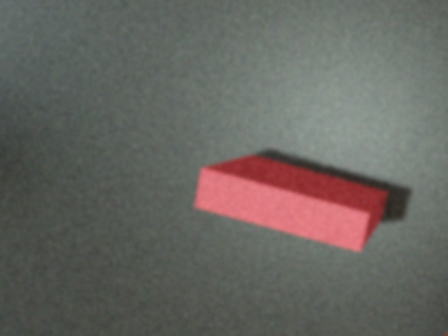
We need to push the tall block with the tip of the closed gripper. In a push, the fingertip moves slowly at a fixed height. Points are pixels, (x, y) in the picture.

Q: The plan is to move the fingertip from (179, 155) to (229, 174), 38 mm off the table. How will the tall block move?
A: It slides along with almost no turn.
